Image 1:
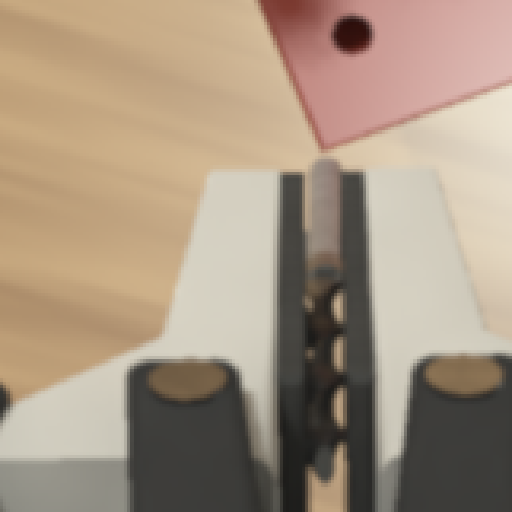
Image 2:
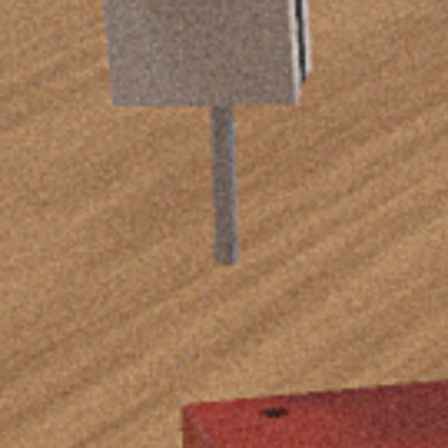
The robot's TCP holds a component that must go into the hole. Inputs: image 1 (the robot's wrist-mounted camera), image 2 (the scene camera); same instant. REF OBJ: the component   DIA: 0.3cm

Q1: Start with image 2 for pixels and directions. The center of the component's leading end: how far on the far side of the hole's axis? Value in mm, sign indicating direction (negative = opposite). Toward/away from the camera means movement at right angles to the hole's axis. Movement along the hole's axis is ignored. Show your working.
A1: Image 2: leading end at (227, 262), hole at (274, 412)
Image 1: leading end at (326, 171), hole at (352, 35)
Let g be the gap along the axis, d the offset away from image 2's camera, and s the offset to the right in image 2
s ≈ -5.4 mm
In image 2 it looks 19.1 mm out along the axis: 0.95 g + 0.32 d = 19.1
In image 1 it looks -3.0 mm across the axis (right is positive): -1.0 d - 0.08 s = -3.0
Solving: g = 18.9 mm, d = 3.4 mm
Answer: 3.4

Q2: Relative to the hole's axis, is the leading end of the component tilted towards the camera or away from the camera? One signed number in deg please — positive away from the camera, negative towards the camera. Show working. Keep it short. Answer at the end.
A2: If it were straight, the component would be seen about 73° from end-on
It's seen about 74° from end-on
Its rear end leans 74 - 73 = 1° away from the camera, so its leading end points towards the camera
Answer: -1
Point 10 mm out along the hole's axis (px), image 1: (354, 72)
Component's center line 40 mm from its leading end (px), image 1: (325, 402)
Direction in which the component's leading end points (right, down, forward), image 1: [0.00, -0.44, 0.90]
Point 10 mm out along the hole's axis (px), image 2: (272, 338)
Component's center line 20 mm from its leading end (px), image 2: (222, 108)
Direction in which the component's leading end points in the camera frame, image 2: [-0.02, 0.92, 0.38]
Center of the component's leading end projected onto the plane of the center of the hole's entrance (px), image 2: (231, 404)
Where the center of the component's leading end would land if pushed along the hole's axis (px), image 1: (324, 92)

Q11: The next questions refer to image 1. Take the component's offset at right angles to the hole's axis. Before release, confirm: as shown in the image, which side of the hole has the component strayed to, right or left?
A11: Left

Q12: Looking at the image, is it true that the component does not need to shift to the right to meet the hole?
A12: No
